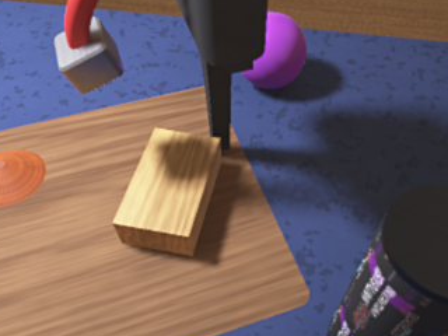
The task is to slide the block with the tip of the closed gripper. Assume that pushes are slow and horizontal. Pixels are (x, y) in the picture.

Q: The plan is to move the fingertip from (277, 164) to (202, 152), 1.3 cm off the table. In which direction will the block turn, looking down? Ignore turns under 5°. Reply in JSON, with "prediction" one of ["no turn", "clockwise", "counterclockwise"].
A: {"prediction": "counterclockwise"}
